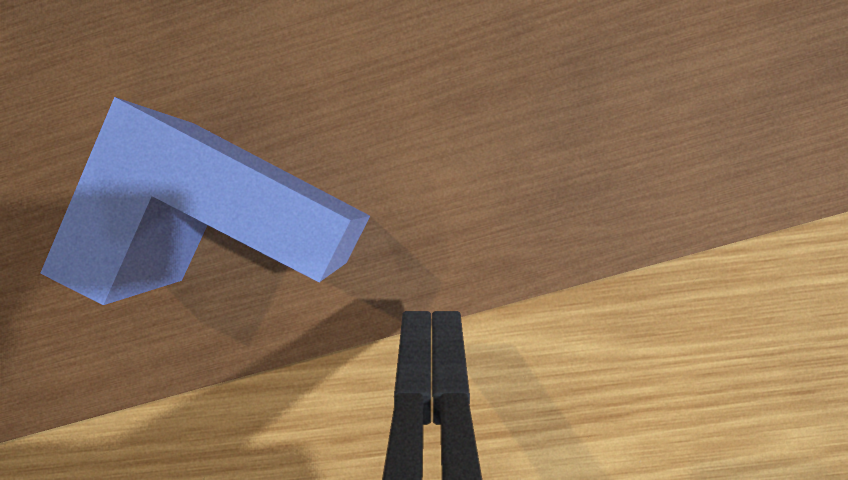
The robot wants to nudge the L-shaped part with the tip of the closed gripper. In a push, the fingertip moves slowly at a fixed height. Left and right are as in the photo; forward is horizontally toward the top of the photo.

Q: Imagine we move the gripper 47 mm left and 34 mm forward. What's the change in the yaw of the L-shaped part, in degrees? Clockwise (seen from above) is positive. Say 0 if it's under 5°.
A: -10
